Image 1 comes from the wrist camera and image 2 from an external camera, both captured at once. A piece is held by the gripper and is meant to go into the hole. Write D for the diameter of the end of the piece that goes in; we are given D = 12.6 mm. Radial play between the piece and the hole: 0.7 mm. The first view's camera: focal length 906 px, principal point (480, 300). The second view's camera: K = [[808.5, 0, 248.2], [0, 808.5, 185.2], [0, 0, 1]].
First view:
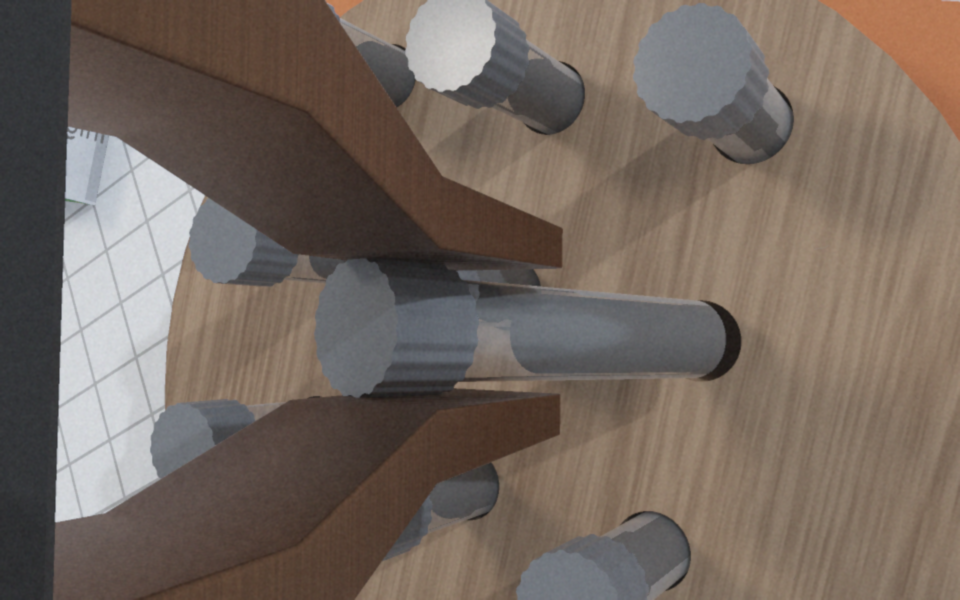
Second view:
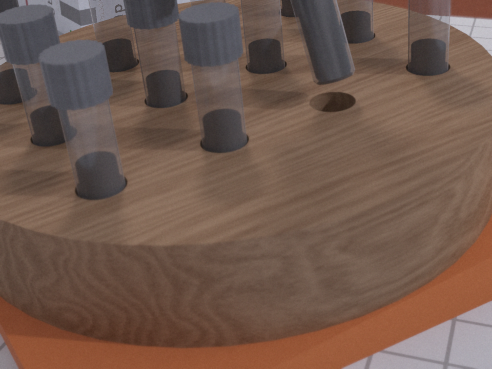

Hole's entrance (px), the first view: (700, 340)
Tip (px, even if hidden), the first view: (694, 339)
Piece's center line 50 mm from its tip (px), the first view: (470, 331)
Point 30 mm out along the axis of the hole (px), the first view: (645, 341)
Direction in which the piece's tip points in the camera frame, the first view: [0.72, 0.05, 0.69]
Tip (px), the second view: (335, 78)
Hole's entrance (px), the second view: (332, 101)
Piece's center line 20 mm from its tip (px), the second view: (316, 12)
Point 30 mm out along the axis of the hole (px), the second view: (328, 5)
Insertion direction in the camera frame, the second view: [0.09, 0.85, 0.52]
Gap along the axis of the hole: 7.8 mm
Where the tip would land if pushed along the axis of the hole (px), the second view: (336, 102)
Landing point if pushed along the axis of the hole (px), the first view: (706, 339)
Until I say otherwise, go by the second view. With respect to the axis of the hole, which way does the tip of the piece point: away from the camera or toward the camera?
Toward
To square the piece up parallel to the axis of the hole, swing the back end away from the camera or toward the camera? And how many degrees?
Toward, 13.1°
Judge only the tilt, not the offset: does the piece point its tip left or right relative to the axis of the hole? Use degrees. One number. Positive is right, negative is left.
+12.7
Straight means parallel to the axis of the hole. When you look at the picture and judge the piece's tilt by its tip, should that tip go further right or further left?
The tip should go further left.
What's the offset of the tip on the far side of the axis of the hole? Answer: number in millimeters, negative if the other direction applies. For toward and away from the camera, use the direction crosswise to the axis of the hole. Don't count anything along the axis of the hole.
-0.5
